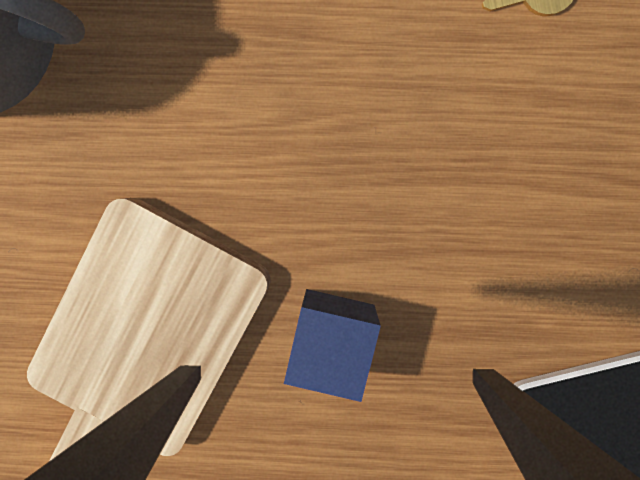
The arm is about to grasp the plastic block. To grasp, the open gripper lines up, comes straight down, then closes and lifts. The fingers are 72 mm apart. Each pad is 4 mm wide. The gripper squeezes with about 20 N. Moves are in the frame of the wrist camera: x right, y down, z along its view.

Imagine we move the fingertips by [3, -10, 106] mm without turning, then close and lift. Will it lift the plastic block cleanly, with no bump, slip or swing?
No
